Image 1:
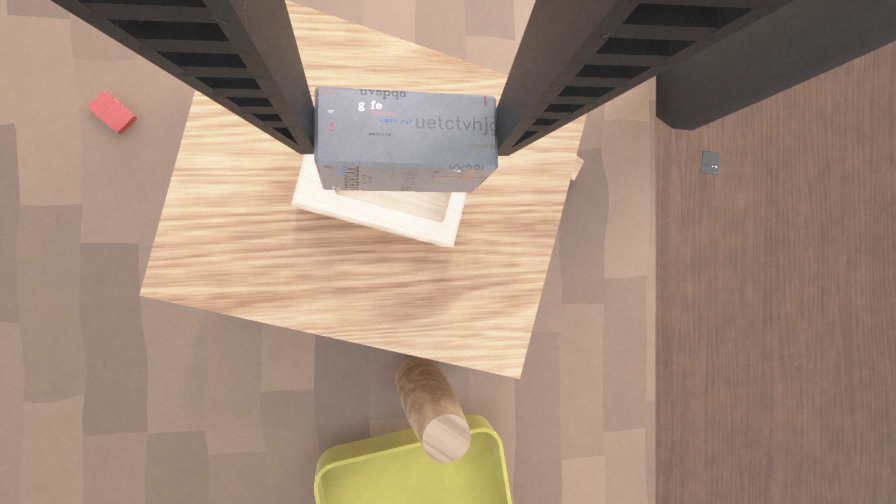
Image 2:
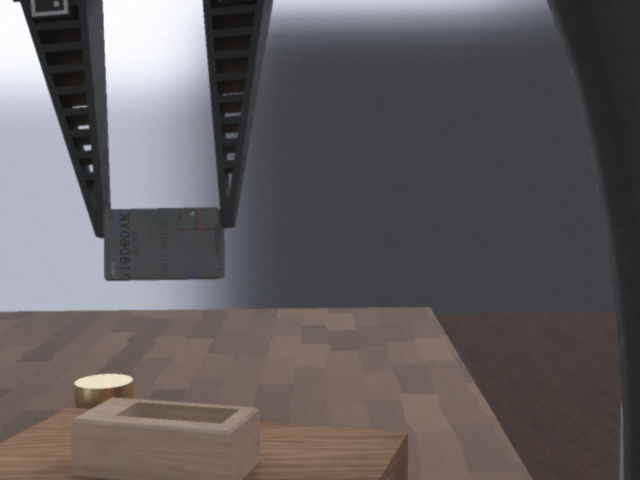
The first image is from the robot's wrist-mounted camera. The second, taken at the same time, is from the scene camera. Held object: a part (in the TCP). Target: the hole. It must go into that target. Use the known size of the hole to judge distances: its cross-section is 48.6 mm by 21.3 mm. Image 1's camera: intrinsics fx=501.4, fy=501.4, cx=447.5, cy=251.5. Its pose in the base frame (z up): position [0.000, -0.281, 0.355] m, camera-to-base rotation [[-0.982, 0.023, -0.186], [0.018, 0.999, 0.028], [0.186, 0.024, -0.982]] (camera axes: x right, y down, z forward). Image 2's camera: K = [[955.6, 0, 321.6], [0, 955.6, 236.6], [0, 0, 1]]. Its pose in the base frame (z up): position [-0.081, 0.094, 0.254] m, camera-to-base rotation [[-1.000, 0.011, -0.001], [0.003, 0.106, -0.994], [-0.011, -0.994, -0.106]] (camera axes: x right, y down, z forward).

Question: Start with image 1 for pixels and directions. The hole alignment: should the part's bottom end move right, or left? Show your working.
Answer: Lower end at [399, 160], hole at [396, 185]
Gap along the axis ≈ 57.0 mm
Pushed straight in, it lands at [387, 180]
Its miss has a component of 8.5 px left
Scale that way ≈ 2.33 px/mm
Offset = 8.5 / 2.33 = 3.6 mm
Final answer: right
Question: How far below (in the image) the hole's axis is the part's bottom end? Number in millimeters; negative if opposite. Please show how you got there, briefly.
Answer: Lower end at [399, 160], hole at [396, 185]
Gap along the axis ≈ 57.0 mm
Pushed straight in, it lands at [387, 180]
Its miss has a component of 4.0 px up in the image
Scale that way ≈ 2.33 px/mm
Offset = 4.0 / 2.33 = 1.7 mm
Final answer: -1.7
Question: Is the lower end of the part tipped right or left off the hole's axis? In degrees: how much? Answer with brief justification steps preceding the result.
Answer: Lower end at [399, 160]
20 mm back along its center line: [405, 139]
If it were straight, that would be at [406, 149]
The difference has a component of 0.6 px left
At about 3.58 px/mm, that's 0.6 / 3.58 = 0.2 mm
Its rear end leans asin(0.2 / 20) = 1° that way, so its lower end points right
Final answer: 1 deg right
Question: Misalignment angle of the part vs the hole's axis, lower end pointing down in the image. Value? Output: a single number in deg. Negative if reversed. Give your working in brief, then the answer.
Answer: Lower end at [399, 160]
20 mm back along its center line: [405, 139]
If it were straight, that would be at [406, 149]
The difference has a component of 9.1 px up in the image
At about 3.61 px/mm, that's 9.1 / 3.61 = 2.5 mm
Its rear end leans asin(2.5 / 20) = 7° that way, so its lower end points down in the image
Final answer: 7
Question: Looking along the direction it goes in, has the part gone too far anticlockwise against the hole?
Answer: Yes
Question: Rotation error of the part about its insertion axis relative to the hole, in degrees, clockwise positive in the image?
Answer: -15
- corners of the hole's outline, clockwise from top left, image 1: [346, 144], [455, 176], [443, 223], [333, 193]
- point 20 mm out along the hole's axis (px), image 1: [400, 179]
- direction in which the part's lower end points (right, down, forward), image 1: [-0.18, 0.10, 0.98]
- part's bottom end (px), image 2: [166, 279]
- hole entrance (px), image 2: [177, 412]
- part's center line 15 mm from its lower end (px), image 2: [165, 244]
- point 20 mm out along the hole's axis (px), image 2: [176, 366]
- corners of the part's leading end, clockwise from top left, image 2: [106, 281], [117, 280], [223, 278], [217, 279]
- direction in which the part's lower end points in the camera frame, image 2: [0.02, 1.00, -0.02]
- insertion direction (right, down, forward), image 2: [0.01, 0.99, 0.11]
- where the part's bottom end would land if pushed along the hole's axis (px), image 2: [169, 411]
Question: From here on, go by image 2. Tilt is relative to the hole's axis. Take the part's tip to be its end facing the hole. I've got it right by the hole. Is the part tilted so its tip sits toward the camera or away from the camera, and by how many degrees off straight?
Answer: Tip toward the camera, 7°
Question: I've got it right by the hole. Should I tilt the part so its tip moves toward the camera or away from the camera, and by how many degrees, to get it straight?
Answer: Tip away from the camera, 7°
